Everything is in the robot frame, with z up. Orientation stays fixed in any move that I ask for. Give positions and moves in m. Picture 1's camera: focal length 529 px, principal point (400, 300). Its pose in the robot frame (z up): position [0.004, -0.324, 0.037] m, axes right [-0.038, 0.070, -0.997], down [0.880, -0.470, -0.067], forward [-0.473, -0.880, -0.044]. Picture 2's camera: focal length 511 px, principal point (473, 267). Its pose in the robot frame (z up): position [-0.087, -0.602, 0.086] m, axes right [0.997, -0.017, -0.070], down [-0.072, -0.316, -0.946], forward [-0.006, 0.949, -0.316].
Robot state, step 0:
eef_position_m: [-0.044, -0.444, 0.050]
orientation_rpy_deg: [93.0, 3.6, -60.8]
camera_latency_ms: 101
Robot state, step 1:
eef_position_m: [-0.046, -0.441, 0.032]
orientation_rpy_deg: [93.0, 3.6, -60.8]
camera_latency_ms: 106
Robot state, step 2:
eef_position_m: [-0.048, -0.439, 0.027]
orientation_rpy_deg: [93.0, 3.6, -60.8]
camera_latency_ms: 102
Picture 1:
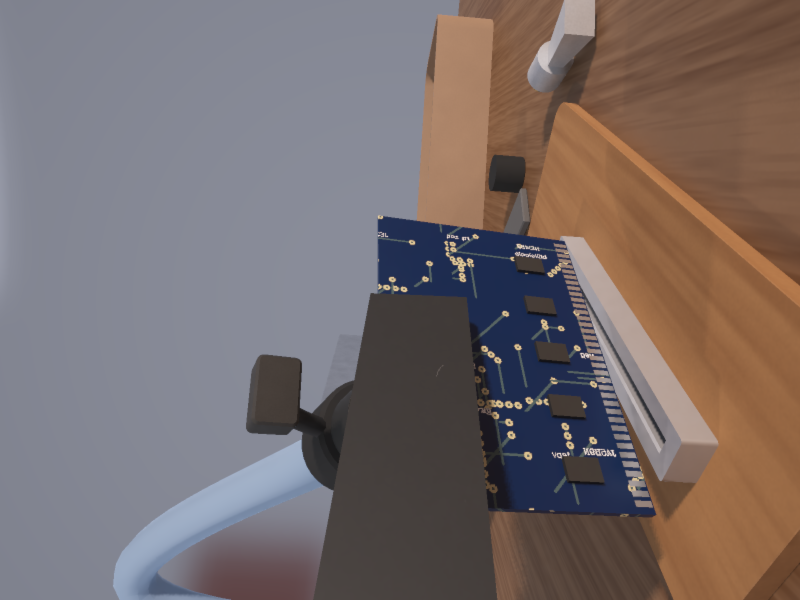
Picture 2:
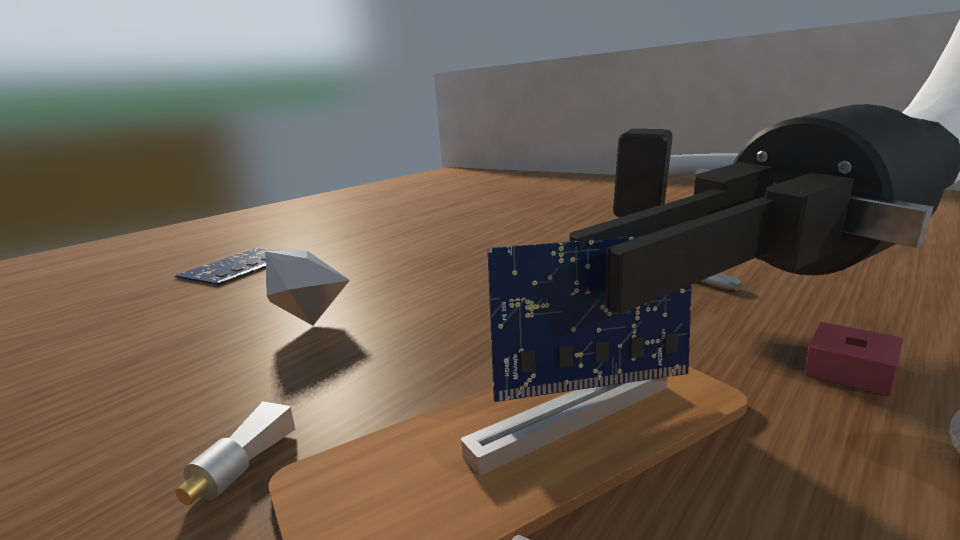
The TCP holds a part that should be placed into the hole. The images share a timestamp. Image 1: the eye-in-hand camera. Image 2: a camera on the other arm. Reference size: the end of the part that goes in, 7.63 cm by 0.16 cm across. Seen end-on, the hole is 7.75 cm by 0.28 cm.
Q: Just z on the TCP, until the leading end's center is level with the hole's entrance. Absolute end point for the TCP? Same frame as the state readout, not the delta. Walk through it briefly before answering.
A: Now at [-0.048, -0.439, 0.027]
Move by [0.000, 0.000, -0.003]
x: -0.048 + 0.000 = -0.048
y: -0.439 + 0.000 = -0.439
z: 0.027 - 0.003 = 0.024
So: [-0.048, -0.439, 0.024]

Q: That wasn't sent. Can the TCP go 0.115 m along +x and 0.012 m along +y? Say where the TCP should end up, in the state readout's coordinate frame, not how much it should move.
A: [0.067, -0.427, 0.027]
